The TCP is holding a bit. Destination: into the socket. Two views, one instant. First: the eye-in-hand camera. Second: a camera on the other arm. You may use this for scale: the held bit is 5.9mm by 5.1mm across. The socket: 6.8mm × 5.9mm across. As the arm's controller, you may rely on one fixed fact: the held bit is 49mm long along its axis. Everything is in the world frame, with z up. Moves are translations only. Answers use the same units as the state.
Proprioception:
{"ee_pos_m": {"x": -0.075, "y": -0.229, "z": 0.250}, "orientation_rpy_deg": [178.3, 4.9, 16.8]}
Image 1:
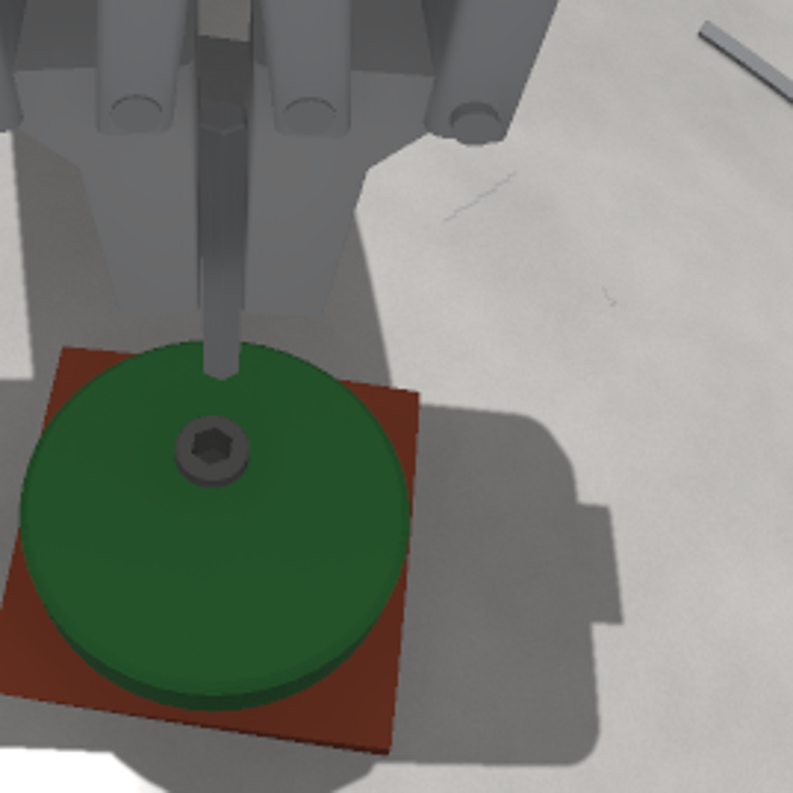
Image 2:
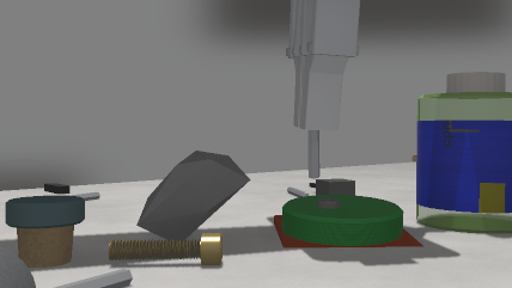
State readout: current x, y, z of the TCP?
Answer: {"x": -0.075, "y": -0.229, "z": 0.250}
